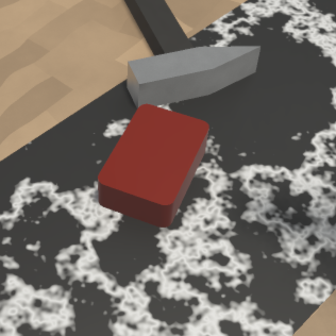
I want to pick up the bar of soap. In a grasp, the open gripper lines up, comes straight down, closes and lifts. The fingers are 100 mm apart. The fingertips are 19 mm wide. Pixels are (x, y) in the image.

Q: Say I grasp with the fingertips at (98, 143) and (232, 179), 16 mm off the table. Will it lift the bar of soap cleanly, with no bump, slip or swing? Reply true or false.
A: true
